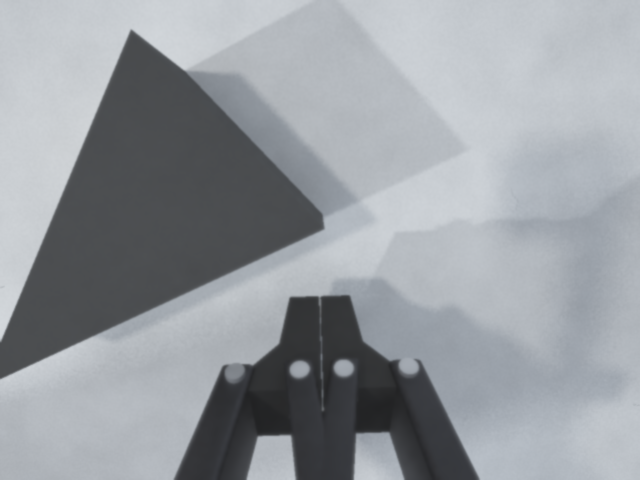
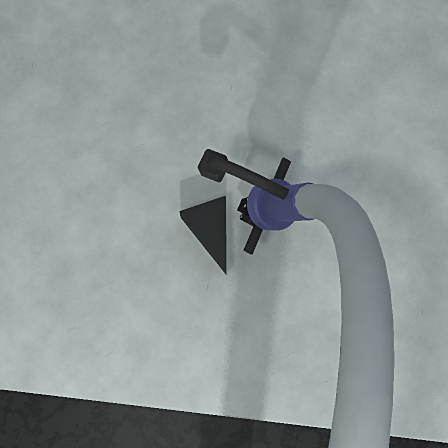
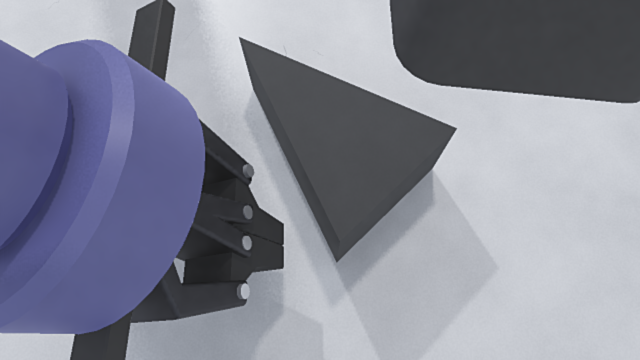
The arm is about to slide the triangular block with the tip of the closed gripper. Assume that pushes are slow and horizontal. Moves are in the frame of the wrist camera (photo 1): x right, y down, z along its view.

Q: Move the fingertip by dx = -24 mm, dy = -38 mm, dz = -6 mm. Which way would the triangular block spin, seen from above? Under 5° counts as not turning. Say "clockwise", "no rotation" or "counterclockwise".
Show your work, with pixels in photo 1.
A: The push goes from [320, 319] to [237, 193].
In photo 1, it goes mostly up.
The center of mass is at [170, 215]. Projected to the push's height, it's at [164, 217].
The push's line passes right of the center of mass.
Pushing up, right of the center of mass, turns it counterclockwise.
Answer: counterclockwise

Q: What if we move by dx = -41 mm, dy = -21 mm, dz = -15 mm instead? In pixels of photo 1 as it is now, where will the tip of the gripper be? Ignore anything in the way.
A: [166, 253]

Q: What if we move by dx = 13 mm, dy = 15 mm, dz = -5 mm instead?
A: [365, 375]

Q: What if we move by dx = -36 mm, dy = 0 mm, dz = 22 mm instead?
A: [220, 307]

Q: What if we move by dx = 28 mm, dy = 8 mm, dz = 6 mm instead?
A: [409, 341]

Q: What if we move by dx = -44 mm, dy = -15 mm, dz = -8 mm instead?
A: [167, 273]

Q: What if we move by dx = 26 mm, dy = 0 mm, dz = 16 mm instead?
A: [395, 310]

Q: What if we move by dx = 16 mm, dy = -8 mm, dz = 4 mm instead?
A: [372, 292]
